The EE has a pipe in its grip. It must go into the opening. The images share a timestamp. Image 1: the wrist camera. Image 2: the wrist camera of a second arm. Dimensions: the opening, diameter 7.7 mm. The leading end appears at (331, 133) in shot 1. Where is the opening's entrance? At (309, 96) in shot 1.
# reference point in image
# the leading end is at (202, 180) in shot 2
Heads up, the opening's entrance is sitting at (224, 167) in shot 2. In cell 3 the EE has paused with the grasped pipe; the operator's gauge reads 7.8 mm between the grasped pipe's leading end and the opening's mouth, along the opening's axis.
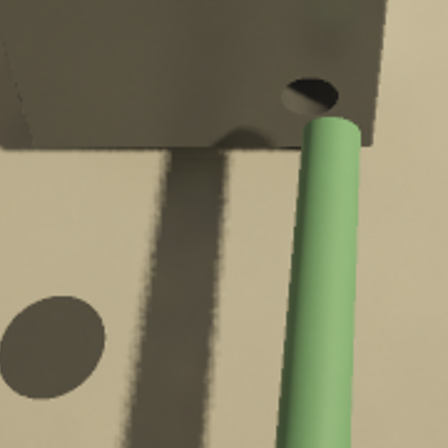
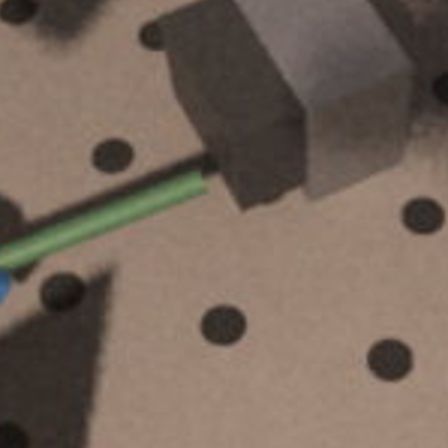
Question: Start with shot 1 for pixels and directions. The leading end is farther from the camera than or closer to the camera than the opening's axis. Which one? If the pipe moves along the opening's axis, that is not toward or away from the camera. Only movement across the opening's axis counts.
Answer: Closer
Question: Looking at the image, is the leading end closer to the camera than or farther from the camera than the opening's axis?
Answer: Closer
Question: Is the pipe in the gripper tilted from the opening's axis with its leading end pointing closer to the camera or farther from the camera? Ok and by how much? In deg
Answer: 4 degrees closer
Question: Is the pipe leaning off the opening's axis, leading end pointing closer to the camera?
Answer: Yes
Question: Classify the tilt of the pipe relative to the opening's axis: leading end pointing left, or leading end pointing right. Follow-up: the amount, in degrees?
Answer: 5 degrees right
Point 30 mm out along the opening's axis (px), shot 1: (314, 311)
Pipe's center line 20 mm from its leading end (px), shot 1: (322, 287)
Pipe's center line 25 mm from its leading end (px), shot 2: (120, 213)
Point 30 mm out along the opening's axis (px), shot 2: (128, 208)
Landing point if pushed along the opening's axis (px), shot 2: (227, 169)
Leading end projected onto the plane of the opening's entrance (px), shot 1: (329, 86)
